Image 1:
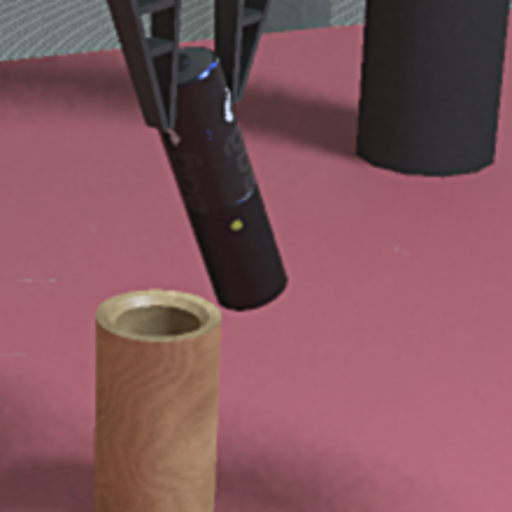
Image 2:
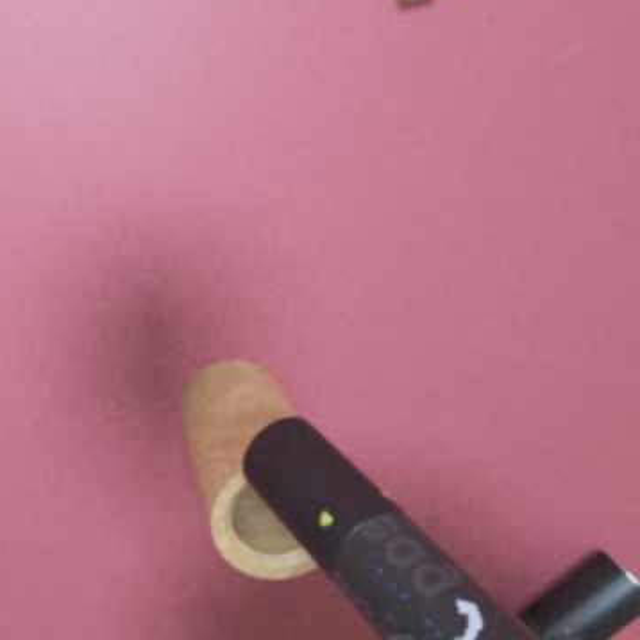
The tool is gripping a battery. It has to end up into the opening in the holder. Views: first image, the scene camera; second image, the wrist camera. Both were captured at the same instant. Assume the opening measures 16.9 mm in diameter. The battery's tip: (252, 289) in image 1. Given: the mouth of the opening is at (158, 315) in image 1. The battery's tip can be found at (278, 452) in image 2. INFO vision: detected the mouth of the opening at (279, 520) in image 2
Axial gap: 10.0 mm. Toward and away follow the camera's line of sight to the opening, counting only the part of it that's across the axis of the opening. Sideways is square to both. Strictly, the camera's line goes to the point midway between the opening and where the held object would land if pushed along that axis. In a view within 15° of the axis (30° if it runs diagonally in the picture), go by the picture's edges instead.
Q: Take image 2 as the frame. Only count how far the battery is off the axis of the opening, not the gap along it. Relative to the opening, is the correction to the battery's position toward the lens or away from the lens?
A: Away from the lens

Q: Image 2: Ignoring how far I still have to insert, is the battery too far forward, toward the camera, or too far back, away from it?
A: It's too far forward.

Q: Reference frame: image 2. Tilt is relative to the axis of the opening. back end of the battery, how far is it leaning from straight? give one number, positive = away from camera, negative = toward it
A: +15.4°

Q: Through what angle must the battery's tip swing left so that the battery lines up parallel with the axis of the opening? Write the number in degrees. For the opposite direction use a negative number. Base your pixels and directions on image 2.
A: -14.8

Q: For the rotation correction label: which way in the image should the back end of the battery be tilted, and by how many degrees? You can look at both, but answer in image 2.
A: Left, 14.8°
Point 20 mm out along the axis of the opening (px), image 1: (160, 220)
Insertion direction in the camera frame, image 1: [-0.02, 0.89, 0.45]
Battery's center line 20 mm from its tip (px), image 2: (358, 536)
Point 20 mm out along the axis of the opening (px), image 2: (311, 597)
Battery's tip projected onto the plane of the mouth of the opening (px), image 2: (264, 422)
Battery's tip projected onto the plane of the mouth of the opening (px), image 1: (250, 336)

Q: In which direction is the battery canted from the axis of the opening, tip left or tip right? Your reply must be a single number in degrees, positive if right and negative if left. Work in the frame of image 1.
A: 17.7

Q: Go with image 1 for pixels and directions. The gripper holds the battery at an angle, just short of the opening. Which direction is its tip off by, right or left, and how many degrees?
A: Right, 17.7 degrees

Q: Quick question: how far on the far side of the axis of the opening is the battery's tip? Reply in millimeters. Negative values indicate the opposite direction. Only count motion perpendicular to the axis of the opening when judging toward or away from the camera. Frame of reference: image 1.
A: -9

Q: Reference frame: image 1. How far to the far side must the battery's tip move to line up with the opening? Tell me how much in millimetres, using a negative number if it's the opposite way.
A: 9
